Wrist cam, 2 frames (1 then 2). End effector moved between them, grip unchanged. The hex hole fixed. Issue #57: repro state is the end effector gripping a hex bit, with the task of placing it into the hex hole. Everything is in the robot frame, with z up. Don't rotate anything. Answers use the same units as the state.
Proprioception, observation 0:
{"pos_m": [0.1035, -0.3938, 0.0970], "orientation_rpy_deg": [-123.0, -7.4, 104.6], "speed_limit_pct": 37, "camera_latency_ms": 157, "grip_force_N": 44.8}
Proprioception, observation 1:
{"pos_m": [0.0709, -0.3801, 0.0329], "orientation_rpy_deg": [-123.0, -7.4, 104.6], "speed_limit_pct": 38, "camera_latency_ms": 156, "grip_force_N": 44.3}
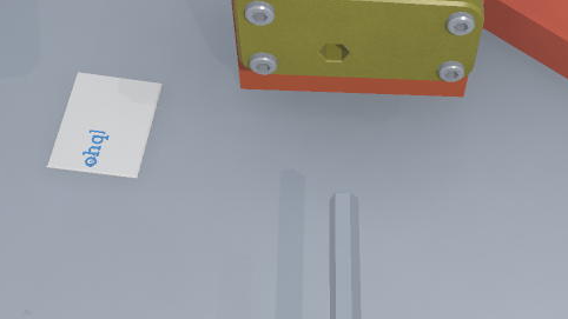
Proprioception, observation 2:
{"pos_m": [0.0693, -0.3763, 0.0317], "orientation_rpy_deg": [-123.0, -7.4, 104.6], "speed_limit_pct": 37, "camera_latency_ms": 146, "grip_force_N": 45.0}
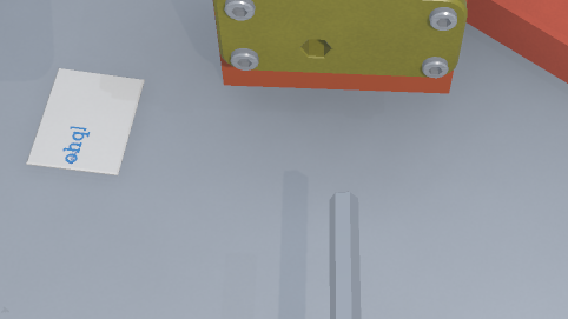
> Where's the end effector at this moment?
[0.0693, -0.3763, 0.0317]
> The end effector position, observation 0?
[0.1035, -0.3938, 0.0970]
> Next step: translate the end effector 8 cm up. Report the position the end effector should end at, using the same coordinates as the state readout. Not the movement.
[0.0693, -0.3763, 0.1117]
